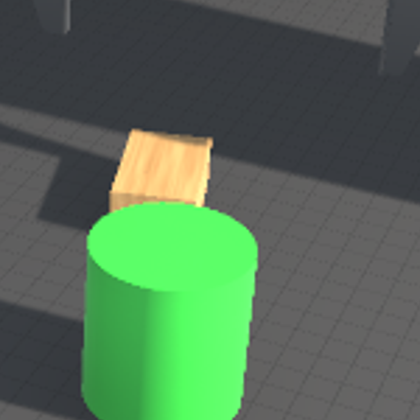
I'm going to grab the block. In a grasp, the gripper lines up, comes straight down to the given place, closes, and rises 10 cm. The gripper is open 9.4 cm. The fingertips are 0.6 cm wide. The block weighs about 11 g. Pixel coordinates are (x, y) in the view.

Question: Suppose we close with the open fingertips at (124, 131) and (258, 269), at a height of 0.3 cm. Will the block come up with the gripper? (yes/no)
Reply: no
